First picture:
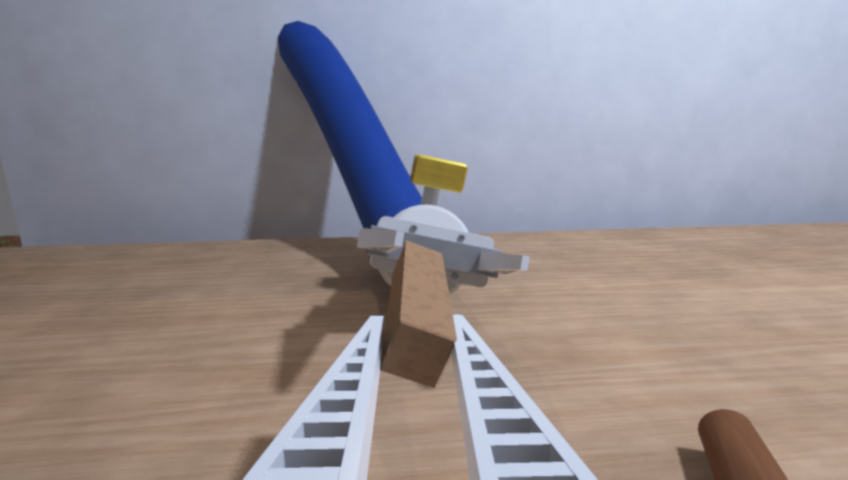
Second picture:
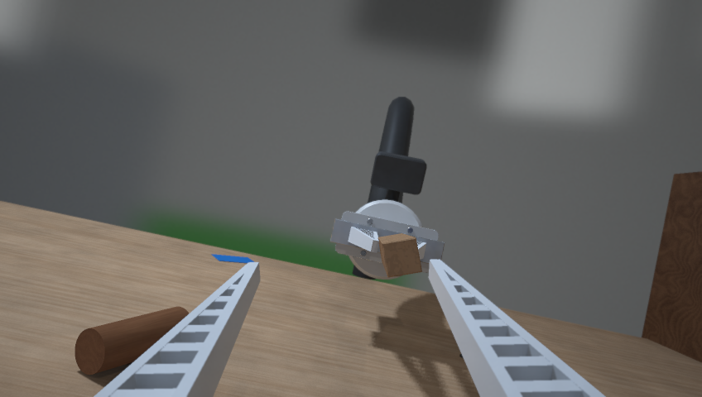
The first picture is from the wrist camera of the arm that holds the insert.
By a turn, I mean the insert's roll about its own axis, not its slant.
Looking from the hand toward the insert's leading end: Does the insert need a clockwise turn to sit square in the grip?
no
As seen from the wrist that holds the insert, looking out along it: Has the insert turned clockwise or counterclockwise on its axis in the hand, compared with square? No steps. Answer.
clockwise
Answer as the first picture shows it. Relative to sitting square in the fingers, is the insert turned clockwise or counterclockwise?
clockwise
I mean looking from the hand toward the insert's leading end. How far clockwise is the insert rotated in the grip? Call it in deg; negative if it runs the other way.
22
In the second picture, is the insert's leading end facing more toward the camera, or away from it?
toward
